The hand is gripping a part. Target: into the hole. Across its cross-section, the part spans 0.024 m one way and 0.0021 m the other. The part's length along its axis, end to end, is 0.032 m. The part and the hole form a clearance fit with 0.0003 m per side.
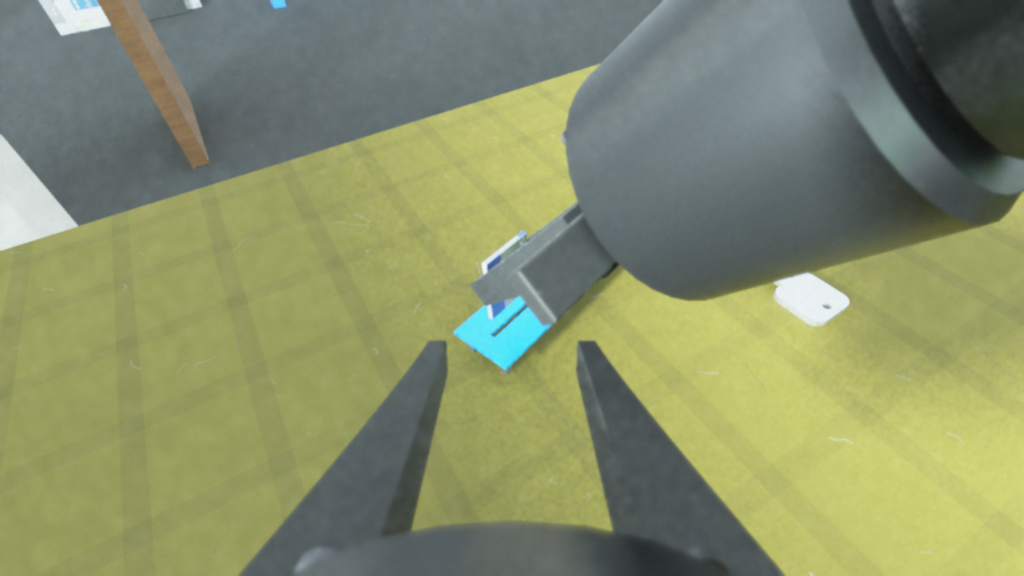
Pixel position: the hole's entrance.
(510, 319)
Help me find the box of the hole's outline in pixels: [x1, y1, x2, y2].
[489, 302, 530, 337]
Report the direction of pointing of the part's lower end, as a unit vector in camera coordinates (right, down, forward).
[0.05, 0.70, 0.72]
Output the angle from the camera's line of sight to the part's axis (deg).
43°
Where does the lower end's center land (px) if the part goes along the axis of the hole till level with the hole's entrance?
(510, 319)
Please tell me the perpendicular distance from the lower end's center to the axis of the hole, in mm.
0 mm
